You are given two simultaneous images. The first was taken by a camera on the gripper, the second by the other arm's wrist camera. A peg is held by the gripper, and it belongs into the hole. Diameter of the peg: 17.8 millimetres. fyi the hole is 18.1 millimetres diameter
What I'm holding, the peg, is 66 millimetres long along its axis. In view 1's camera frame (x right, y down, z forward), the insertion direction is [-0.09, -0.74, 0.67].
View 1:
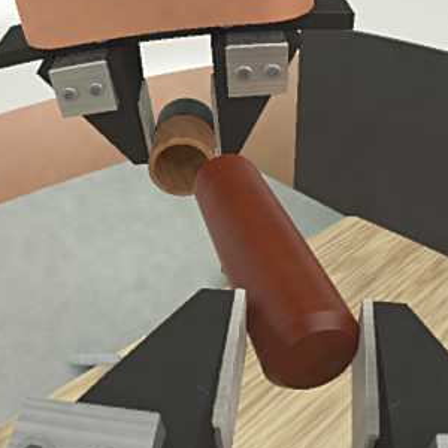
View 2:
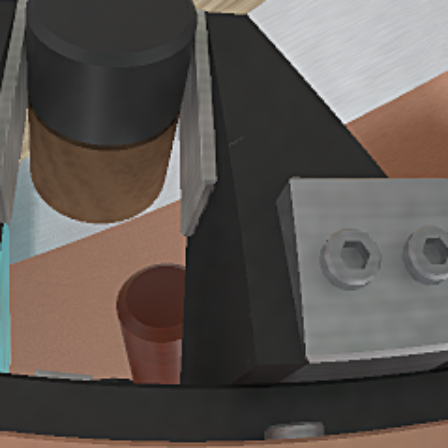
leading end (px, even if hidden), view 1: (225, 181)
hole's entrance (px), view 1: (181, 168)
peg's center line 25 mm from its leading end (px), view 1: (250, 229)
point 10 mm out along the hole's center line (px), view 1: (180, 185)
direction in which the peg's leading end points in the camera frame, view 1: [-0.29, -0.64, 0.71]
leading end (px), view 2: (163, 295)
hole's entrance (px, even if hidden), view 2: (98, 169)
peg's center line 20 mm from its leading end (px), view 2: (169, 345)
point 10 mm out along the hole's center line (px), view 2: (94, 204)
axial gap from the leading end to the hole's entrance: 0.025 m
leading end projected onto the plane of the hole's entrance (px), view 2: (186, 222)
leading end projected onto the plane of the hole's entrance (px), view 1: (223, 138)

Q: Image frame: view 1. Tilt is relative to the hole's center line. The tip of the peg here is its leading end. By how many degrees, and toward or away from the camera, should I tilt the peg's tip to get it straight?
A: 7 degrees, toward the camera.

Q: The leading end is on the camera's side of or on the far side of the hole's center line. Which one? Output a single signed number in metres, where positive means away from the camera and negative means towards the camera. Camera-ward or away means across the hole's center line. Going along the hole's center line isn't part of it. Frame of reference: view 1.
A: -0.011

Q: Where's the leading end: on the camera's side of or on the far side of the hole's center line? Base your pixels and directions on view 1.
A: camera's side

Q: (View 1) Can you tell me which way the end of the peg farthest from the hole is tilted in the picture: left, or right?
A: Right

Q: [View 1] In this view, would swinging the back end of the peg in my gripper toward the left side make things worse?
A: No
